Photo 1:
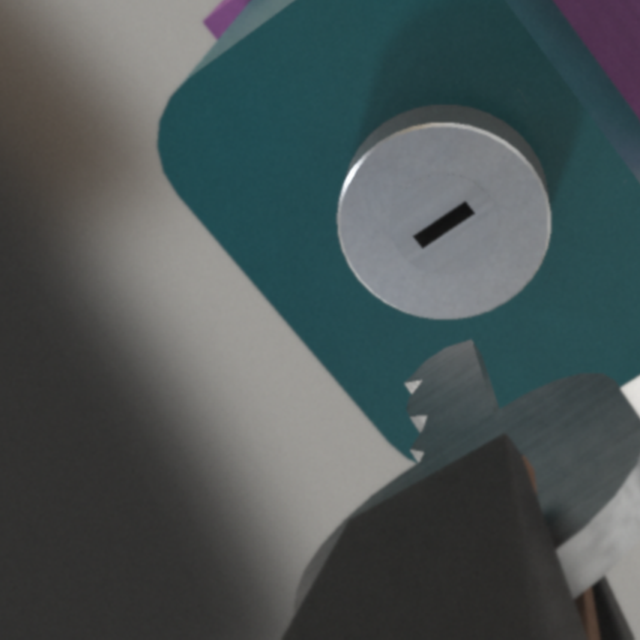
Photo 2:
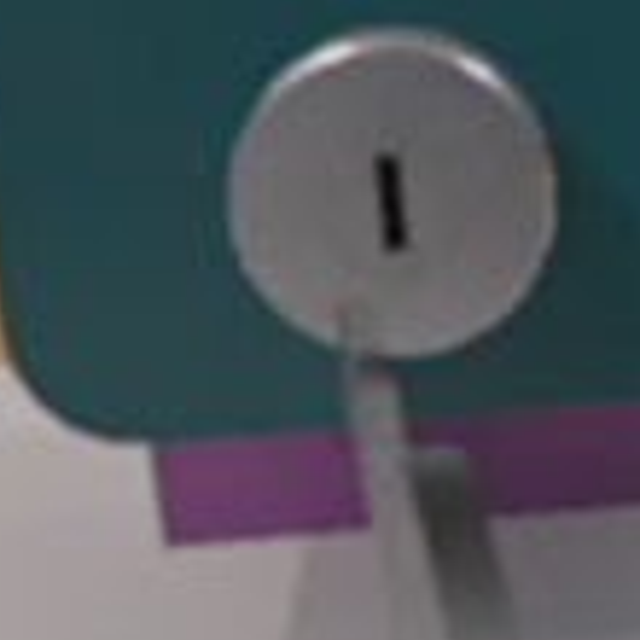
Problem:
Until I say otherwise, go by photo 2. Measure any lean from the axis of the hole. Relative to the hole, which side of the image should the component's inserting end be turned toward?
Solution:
Right

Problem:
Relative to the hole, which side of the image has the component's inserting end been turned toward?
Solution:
Left

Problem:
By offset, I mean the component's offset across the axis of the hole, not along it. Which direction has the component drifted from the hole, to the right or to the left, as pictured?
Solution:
It has drifted to the left.

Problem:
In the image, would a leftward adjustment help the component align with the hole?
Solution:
No

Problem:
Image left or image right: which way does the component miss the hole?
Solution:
Image left

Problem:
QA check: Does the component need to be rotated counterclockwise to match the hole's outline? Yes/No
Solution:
Yes

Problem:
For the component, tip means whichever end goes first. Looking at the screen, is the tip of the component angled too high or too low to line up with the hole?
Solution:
Too high

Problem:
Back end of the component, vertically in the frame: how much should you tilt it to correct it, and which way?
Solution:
11.8°, up
